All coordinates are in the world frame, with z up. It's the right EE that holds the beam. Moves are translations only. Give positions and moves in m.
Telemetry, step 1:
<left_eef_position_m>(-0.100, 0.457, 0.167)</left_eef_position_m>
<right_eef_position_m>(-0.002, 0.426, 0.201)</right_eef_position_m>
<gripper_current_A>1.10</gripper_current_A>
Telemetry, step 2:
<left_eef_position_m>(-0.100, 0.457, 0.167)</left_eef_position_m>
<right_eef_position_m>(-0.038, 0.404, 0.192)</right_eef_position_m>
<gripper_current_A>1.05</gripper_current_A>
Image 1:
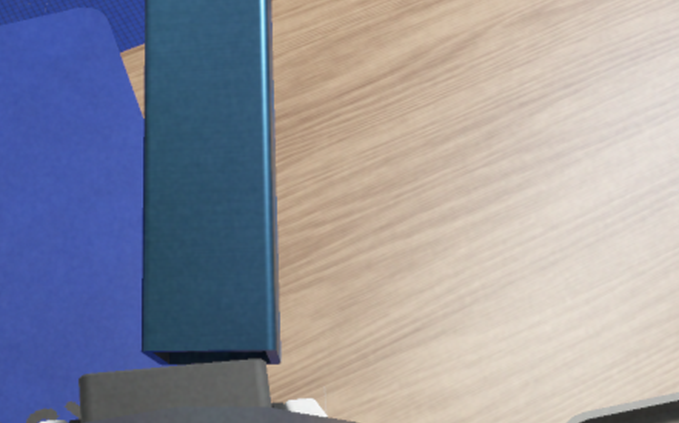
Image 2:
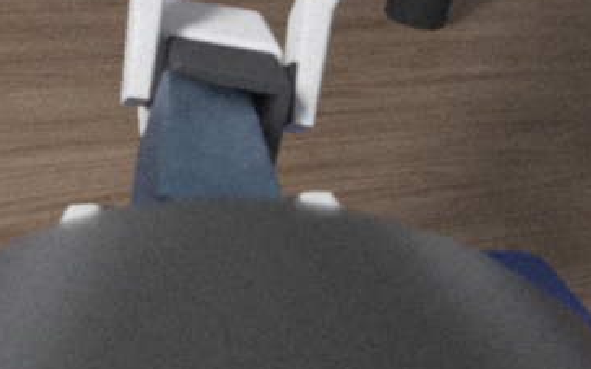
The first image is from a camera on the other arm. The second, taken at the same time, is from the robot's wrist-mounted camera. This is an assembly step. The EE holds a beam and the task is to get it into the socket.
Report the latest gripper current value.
1.05 A
